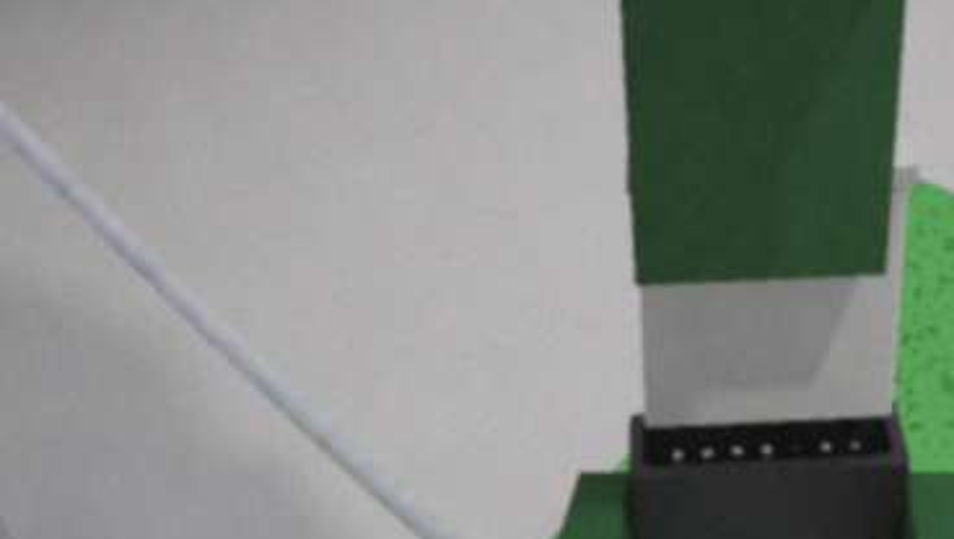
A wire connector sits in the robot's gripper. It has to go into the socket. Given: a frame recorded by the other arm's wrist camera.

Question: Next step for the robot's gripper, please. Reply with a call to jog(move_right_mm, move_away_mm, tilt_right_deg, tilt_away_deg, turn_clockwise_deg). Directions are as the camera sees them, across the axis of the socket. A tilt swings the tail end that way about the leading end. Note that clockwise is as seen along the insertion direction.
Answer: jog(0.0, 0.0, 0, 0, 0)
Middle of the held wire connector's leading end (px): [767, 404]
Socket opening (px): [767, 438]
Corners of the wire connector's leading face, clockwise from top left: [645, 390], [882, 380], [891, 417], [645, 429]
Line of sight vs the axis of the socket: 47°
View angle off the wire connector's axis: 49°
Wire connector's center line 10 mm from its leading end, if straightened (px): [768, 322]
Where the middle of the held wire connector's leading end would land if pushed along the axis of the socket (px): [766, 438]
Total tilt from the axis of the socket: 0°
